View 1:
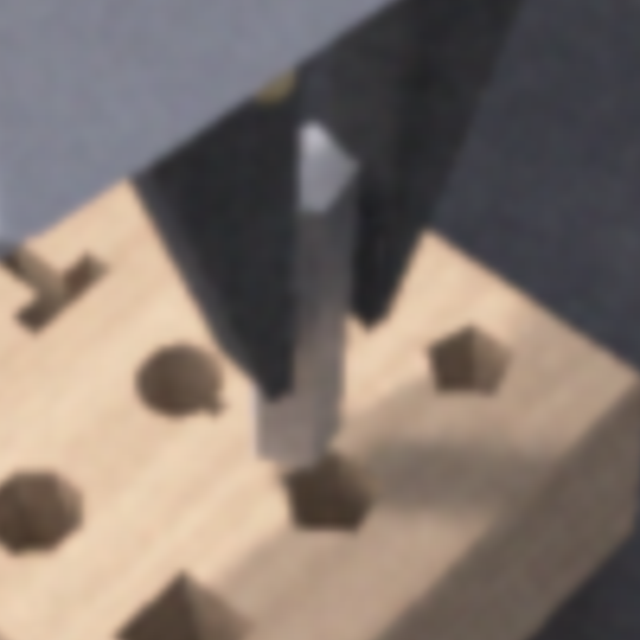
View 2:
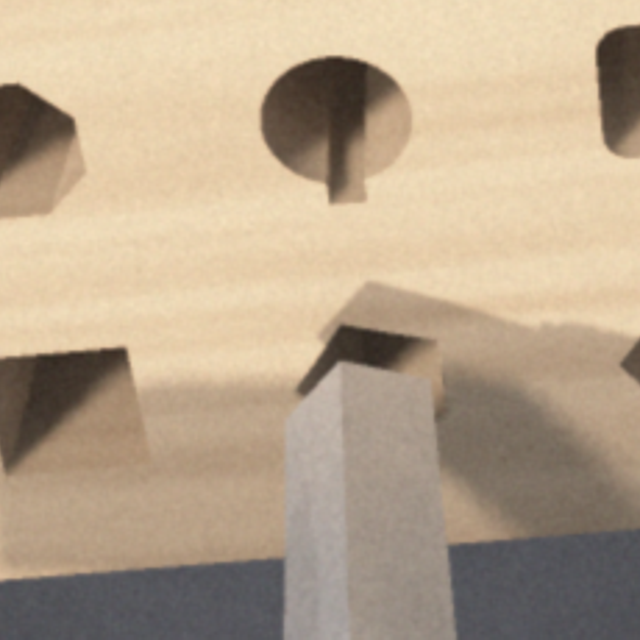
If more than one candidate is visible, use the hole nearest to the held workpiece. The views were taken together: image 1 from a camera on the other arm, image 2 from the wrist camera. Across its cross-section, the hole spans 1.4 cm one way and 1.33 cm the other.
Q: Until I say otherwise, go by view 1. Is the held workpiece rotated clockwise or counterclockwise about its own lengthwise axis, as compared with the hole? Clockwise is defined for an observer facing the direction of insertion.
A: Clockwise
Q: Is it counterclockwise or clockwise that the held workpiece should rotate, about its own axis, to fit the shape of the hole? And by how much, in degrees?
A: Counterclockwise, 7°
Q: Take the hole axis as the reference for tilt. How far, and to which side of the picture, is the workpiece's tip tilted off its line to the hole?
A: 5° to the left
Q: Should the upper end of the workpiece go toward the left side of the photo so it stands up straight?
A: Yes
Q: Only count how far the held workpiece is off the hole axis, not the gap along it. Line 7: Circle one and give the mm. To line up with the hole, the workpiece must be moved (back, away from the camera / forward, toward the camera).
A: Forward, toward the camera, 4.4 mm
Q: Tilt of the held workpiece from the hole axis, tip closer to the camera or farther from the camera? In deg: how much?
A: Farther, 1°
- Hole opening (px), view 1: (330, 492)
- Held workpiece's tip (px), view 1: (292, 431)
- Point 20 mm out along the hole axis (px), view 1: (323, 408)
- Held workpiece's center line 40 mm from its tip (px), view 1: (298, 243)
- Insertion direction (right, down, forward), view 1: [0.03, 0.49, 0.87]
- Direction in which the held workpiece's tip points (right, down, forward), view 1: [-0.05, 0.48, 0.88]
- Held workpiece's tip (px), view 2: (365, 416)
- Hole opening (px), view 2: (376, 385)
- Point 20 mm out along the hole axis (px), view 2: (375, 592)
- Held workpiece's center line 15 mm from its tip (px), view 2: (374, 591)
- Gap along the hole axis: 9.1 mm
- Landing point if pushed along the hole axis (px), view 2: (366, 332)
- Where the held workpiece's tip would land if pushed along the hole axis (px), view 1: (296, 468)
